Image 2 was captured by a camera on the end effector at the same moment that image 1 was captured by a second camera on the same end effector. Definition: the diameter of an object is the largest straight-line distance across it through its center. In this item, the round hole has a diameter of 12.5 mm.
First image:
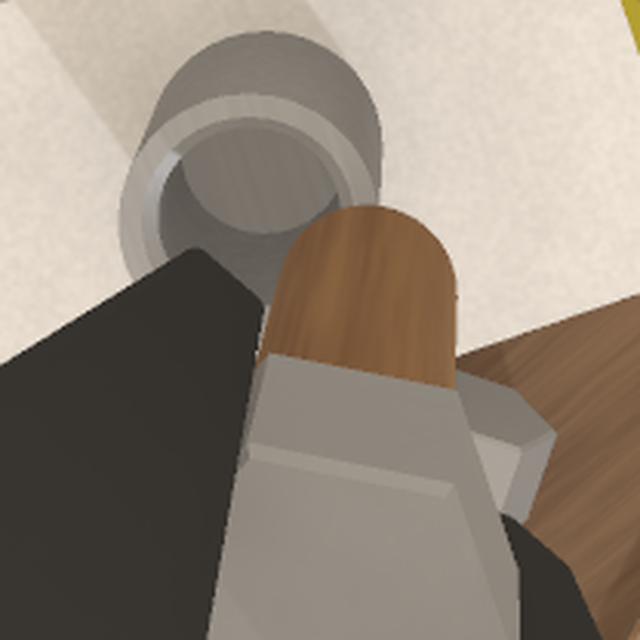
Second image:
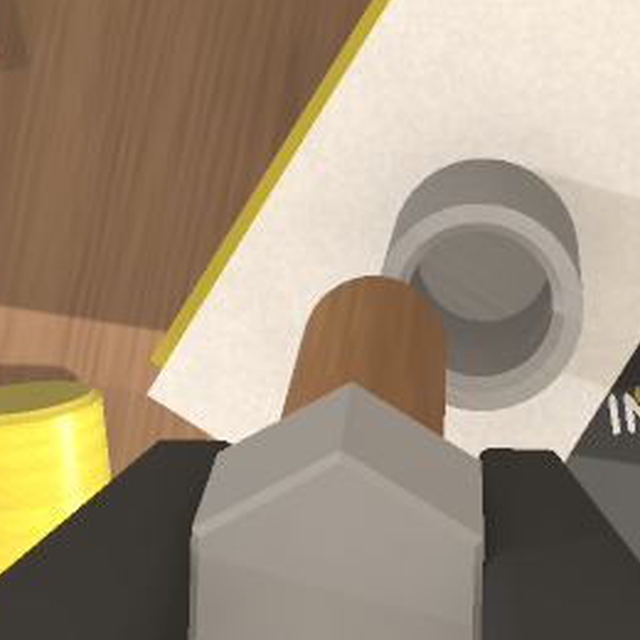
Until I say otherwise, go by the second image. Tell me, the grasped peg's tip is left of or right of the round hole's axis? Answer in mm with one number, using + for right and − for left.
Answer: -8.1
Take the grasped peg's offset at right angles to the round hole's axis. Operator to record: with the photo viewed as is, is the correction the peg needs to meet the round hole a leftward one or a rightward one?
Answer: Rightward
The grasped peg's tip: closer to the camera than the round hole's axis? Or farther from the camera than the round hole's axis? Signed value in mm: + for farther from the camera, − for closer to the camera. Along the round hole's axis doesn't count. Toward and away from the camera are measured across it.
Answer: 3.8
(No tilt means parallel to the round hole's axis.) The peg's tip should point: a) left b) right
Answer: b
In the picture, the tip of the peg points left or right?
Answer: left
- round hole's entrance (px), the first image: (248, 222)
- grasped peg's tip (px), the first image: (367, 294)
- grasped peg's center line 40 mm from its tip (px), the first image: (323, 586)
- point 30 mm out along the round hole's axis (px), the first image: (205, 413)
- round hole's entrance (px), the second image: (479, 307)
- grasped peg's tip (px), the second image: (374, 347)
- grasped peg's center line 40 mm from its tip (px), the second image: (341, 574)
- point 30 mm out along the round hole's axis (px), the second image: (466, 448)
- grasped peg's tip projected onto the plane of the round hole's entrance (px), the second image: (377, 333)
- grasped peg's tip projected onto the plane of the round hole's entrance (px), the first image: (368, 275)
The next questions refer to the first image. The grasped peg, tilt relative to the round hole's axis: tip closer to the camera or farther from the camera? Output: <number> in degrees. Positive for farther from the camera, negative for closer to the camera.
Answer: 1
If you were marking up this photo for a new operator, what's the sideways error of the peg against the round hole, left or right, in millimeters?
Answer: Right, 8.6 mm
